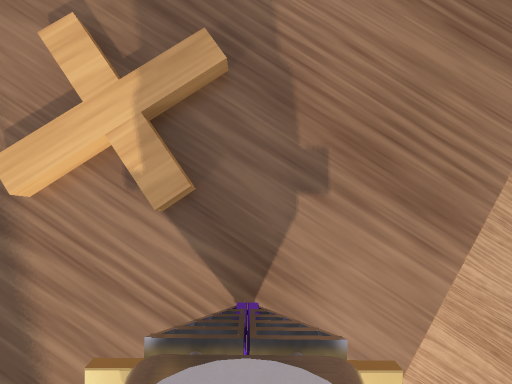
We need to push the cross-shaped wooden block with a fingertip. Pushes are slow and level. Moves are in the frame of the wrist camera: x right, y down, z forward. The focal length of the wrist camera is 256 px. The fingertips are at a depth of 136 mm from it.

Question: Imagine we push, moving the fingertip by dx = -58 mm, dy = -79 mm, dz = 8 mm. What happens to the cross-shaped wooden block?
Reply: It slides along with almost no turn.

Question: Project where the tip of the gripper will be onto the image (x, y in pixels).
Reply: [144, 167]
